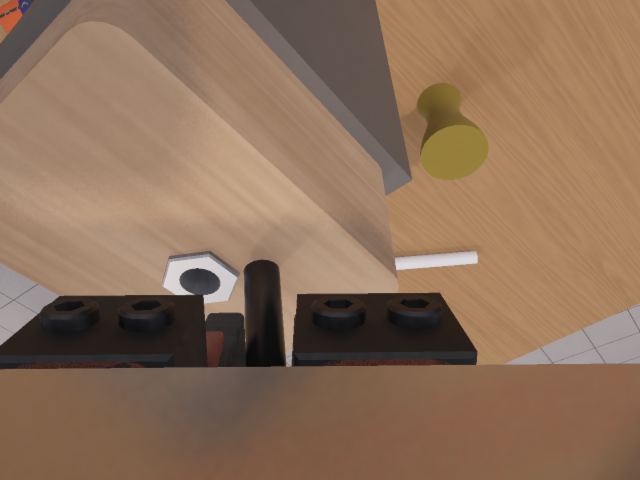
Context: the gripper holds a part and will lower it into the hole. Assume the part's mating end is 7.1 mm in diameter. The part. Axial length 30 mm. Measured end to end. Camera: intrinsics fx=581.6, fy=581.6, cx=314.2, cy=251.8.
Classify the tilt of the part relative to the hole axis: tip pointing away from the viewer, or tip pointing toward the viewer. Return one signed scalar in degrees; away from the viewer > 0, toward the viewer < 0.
-4
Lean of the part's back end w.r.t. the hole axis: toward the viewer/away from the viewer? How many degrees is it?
4° away
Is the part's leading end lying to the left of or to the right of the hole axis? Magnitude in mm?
11.9 mm right
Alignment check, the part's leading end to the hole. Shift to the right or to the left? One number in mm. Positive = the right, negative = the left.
-11.9
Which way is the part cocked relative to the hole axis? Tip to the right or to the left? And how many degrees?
6° left
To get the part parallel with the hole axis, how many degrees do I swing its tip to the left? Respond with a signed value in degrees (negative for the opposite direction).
-6
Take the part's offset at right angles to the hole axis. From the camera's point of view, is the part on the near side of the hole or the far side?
The near side.
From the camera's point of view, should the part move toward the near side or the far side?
Toward the far side.
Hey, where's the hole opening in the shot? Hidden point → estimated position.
(199, 282)
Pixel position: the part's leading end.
(261, 270)
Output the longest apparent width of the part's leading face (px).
36
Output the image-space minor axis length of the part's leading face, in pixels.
22
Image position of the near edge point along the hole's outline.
(200, 268)
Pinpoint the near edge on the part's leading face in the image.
(263, 259)
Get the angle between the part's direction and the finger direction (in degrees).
35
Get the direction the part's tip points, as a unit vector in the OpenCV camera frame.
[-0.10, -0.77, 0.63]
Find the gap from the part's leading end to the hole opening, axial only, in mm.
0.6
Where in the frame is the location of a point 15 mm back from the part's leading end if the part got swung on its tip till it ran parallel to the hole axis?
(257, 332)
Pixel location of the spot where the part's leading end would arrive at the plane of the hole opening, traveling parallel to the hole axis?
(261, 268)
